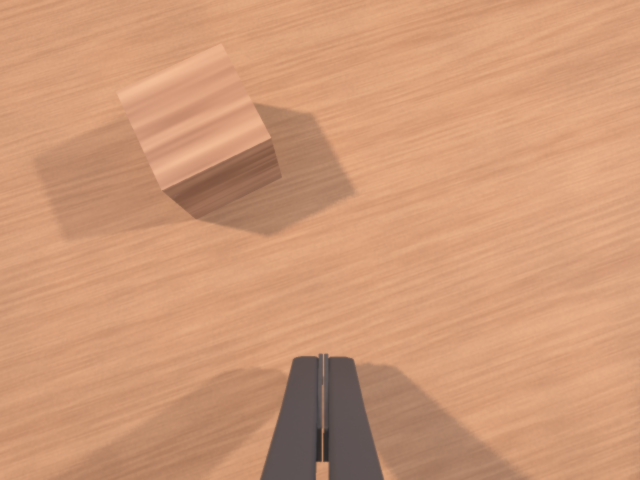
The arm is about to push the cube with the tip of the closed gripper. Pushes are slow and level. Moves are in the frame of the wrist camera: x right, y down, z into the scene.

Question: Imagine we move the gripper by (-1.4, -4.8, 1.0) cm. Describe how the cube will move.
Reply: It slides, and turns counterclockwise by about 15° (seen from above).

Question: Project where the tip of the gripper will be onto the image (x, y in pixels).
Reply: (263, 154)

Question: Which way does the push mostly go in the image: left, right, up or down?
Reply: up

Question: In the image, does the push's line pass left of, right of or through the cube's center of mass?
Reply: Right of it
